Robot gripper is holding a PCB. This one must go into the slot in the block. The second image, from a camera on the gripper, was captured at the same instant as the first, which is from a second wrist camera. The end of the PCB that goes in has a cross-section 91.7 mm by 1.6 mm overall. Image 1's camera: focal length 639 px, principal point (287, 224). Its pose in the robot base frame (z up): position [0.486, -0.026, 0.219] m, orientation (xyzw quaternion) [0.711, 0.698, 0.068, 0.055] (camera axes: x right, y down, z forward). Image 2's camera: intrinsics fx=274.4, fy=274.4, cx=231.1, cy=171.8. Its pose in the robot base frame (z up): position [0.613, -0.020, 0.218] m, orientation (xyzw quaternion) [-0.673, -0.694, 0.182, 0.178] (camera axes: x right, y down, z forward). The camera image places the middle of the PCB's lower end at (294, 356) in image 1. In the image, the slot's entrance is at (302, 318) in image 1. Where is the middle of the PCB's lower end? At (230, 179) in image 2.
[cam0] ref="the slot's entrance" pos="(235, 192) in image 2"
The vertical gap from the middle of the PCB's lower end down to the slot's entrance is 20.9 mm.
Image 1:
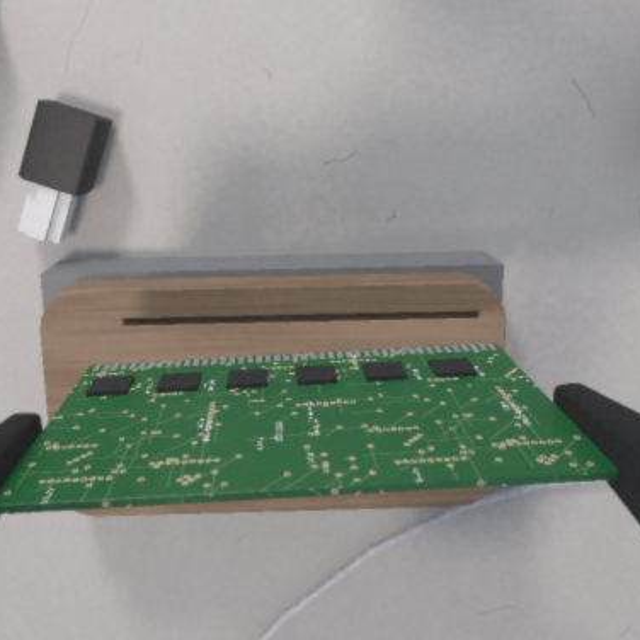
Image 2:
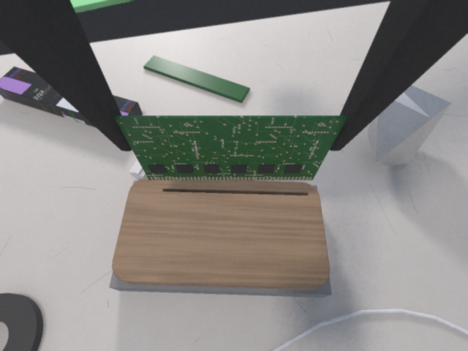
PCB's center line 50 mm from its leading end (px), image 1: (304, 483)
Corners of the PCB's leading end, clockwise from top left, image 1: (100, 363), (485, 343), (485, 350), (101, 370)
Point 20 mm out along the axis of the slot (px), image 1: (306, 346)
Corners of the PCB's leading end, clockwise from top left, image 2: (153, 177), (308, 177), (308, 180), (153, 180)
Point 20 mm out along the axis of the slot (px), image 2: (235, 176)
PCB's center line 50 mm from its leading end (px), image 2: (230, 120)
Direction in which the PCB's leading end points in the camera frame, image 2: [0.00, 0.49, 0.87]
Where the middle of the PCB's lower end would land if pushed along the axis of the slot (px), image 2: (230, 194)
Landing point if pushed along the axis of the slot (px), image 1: (291, 326)

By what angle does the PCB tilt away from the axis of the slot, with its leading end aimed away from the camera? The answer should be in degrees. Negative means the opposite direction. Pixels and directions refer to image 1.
0

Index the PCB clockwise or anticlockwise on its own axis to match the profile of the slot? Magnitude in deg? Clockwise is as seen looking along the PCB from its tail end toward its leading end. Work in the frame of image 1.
Clockwise, 2°

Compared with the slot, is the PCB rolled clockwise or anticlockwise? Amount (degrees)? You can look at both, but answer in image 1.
Anticlockwise, 2°

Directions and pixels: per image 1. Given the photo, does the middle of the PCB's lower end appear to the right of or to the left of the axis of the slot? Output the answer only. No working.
Left

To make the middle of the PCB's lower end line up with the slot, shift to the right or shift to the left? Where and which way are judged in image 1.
Right

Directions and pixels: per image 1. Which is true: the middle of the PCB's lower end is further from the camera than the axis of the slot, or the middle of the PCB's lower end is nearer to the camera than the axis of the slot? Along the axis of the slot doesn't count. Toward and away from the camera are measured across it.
Further

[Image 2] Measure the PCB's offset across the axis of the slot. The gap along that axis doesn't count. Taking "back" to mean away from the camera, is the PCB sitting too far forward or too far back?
too far forward

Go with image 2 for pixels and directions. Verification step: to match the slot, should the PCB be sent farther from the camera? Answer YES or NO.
YES
